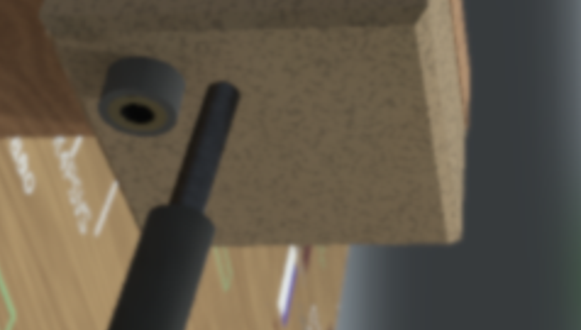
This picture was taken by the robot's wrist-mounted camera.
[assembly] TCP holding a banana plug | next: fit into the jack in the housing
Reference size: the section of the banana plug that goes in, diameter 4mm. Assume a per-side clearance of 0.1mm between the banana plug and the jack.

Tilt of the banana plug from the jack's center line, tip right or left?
Right
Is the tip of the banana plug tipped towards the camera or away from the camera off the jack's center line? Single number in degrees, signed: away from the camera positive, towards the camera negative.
-2
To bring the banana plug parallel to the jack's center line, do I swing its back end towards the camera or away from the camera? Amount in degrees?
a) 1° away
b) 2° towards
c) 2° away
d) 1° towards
b
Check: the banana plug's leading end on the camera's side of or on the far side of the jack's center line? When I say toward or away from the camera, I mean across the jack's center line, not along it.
Camera's side
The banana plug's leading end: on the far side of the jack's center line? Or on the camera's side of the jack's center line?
Camera's side
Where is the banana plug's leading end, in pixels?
(225, 88)
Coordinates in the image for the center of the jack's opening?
(137, 113)
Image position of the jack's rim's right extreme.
(155, 117)
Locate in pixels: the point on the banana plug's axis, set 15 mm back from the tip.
(189, 199)
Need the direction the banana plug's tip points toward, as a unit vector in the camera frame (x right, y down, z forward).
[0.12, -0.72, 0.68]
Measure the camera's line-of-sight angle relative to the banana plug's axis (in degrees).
55
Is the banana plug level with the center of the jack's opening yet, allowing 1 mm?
Yes
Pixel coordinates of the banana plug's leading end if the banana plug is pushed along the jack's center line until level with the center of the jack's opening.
(225, 86)
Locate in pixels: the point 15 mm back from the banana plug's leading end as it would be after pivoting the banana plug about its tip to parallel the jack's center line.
(202, 199)
